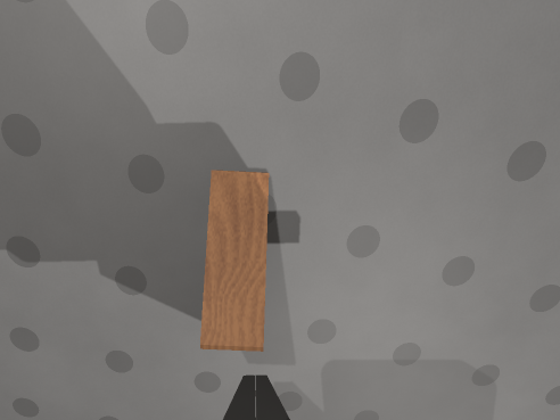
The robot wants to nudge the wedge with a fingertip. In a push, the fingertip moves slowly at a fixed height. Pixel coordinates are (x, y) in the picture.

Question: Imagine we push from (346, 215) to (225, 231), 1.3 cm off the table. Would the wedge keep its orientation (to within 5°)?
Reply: No.
